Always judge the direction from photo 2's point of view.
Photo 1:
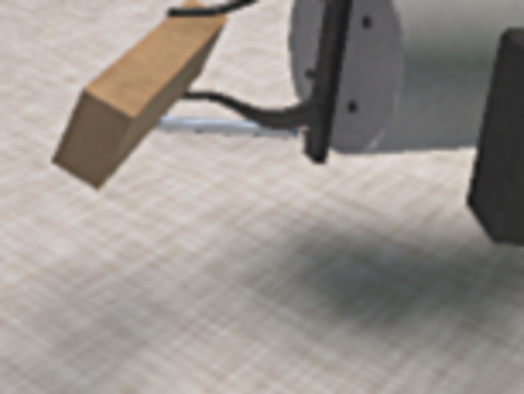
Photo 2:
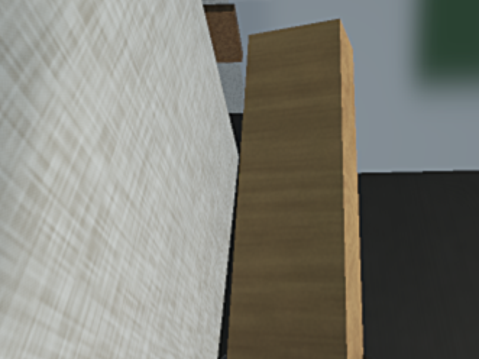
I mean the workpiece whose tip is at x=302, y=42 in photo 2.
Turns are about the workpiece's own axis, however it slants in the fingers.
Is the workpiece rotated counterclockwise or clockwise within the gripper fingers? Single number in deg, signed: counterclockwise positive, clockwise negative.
+18
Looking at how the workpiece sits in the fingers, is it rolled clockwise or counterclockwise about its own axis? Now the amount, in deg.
18° counterclockwise
